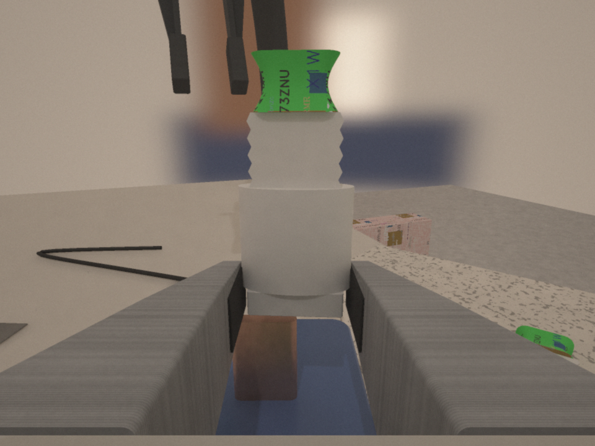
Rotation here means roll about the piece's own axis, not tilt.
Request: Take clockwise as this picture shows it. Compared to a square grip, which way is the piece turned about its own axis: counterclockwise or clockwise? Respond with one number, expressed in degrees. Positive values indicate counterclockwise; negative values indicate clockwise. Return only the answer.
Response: -3.0
